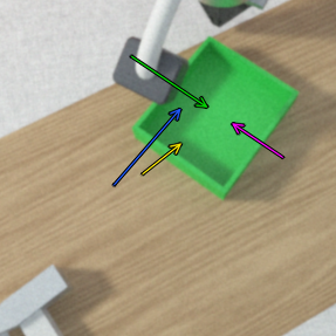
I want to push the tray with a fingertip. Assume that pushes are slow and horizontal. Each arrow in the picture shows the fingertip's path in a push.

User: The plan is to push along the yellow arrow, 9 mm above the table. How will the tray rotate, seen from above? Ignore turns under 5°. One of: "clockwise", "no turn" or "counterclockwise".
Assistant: no turn
